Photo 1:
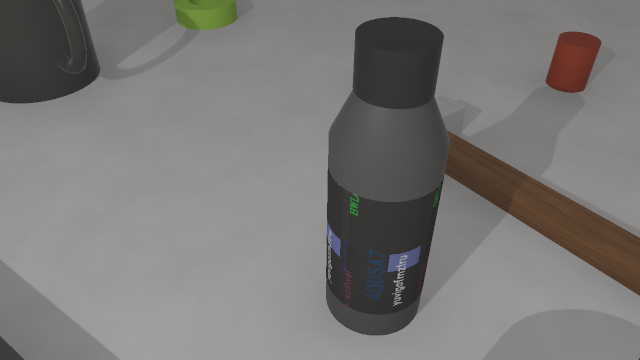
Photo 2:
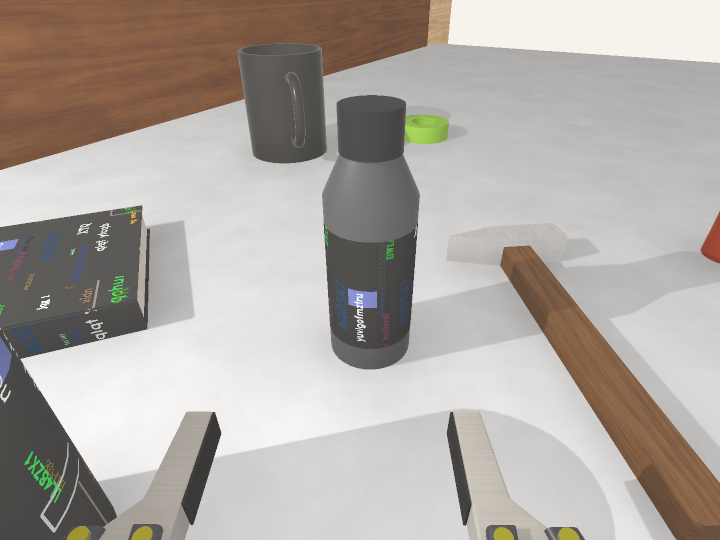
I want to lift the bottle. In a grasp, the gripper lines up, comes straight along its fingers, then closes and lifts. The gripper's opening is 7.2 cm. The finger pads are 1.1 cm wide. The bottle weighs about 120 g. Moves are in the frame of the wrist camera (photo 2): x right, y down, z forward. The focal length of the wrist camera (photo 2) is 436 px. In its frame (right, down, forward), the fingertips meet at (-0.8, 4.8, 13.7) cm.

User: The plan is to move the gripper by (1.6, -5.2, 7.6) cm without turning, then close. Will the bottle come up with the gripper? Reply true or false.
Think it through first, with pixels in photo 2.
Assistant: Open fingertips: (301, 261) and (448, 261)
Their height above the table: 5.6 cm
Way in: clear.
The fingers overlap it by 1.8 cm from their tips.
Width at the pads: 4.2 cm
Once gripped, the pads press on it about 15° from head-on.
Weight: about 120 g
Center of mass: (370, 256)
The pads can hold that.
Answer: true
